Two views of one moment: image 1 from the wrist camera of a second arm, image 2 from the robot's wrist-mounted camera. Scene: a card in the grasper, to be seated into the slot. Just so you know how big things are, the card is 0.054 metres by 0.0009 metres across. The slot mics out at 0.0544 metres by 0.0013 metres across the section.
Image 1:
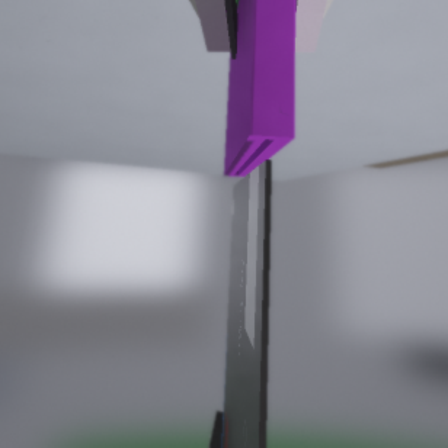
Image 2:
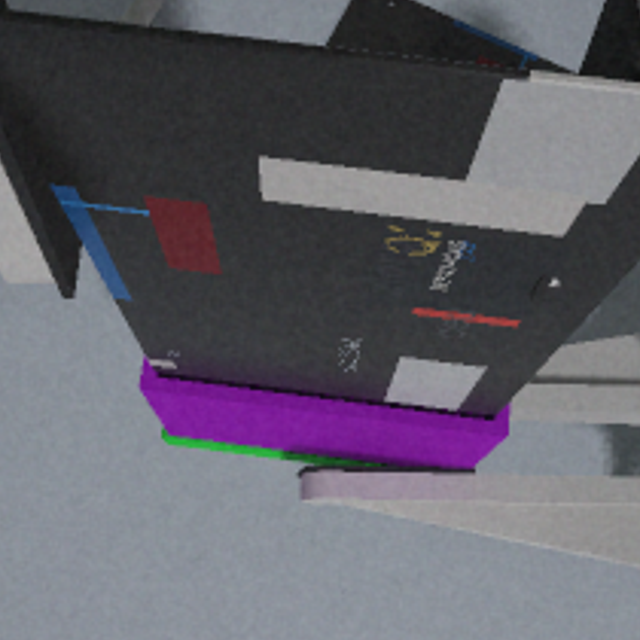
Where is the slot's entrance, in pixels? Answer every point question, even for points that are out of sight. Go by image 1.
(247, 163)
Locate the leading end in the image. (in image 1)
(246, 176)
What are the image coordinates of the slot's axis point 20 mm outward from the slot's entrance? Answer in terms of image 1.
(243, 275)
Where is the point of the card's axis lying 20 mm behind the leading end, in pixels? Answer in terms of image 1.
(242, 290)
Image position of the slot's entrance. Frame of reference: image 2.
(324, 395)
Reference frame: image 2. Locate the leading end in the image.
(325, 390)
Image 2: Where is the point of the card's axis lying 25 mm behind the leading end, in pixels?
(330, 341)
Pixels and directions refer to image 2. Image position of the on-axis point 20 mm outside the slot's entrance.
(329, 358)
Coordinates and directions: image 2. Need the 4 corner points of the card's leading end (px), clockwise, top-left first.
(164, 367), (488, 409), (487, 414), (163, 372)
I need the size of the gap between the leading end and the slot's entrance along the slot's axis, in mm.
2.4 mm
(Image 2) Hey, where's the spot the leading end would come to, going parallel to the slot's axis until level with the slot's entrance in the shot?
(324, 394)
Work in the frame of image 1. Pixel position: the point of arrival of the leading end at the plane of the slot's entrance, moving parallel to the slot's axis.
(247, 163)
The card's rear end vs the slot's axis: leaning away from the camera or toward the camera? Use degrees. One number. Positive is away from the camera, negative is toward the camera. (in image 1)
0
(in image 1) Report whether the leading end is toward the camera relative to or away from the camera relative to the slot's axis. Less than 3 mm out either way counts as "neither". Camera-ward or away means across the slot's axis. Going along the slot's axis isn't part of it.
neither
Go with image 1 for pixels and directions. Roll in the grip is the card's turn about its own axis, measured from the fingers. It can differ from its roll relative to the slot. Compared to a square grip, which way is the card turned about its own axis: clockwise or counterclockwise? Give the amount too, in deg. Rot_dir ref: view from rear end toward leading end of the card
clockwise, 7 degrees
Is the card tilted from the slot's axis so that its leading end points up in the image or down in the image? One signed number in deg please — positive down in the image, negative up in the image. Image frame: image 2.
0
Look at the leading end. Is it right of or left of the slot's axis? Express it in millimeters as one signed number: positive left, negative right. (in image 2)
0.0
